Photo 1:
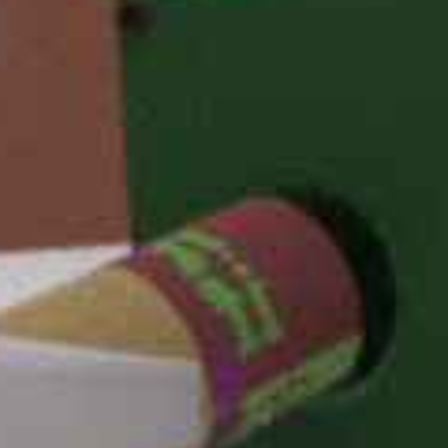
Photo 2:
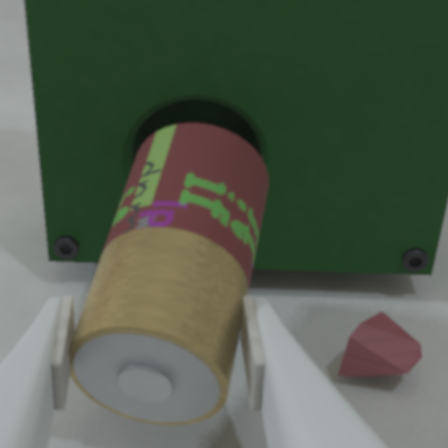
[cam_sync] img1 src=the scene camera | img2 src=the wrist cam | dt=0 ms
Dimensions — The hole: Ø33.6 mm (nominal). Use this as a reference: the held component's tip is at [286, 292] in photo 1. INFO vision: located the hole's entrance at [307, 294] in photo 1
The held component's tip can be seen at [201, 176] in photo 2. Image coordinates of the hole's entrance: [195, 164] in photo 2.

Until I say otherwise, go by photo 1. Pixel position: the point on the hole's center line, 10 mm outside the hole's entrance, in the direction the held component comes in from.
[272, 300]
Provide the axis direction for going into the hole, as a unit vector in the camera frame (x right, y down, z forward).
[0.64, 0.08, 0.76]
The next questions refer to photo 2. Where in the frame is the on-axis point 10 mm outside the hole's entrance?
[194, 183]
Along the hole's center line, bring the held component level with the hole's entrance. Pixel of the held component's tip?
[202, 160]
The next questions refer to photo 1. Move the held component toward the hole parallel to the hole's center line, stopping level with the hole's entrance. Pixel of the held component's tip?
[315, 287]
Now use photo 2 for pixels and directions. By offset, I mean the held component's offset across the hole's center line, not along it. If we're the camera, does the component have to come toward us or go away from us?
away from us
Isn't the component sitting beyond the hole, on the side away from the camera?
No
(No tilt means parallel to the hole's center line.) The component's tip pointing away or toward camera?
toward
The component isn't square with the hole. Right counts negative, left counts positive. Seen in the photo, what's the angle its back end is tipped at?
8°
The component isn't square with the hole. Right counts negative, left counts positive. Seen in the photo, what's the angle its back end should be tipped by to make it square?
-8°
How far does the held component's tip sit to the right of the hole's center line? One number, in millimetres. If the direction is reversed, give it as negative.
1.7
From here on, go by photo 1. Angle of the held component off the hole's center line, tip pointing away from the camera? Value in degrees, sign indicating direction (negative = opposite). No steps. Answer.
-10
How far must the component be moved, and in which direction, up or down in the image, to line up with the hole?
0.9 mm down
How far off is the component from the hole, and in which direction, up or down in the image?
0.9 mm up
